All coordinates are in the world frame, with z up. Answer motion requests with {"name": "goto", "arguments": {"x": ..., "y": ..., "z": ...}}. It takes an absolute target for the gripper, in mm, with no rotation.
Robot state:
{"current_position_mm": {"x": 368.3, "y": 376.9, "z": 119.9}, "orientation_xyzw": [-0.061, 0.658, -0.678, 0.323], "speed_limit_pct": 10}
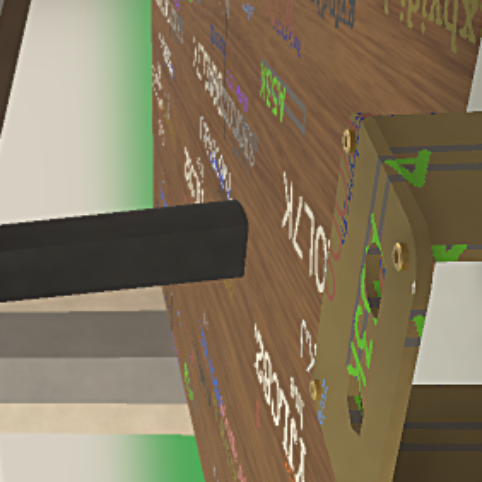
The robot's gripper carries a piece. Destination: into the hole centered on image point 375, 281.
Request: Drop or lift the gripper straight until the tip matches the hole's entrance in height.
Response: {"name": "goto", "arguments": {"x": 368.3, "y": 376.9, "z": 97.4}}
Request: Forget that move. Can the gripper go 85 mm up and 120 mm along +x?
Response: {"name": "goto", "arguments": {"x": 488.3, "y": 376.9, "z": 204.9}}
